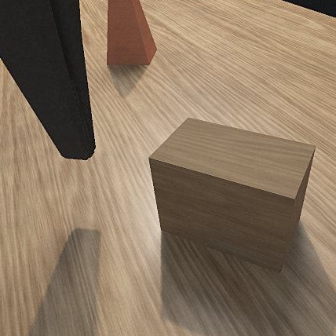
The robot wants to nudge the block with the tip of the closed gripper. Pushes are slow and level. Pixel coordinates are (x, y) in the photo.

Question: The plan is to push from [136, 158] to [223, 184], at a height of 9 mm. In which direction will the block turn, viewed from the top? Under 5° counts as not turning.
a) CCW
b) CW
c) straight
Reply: b
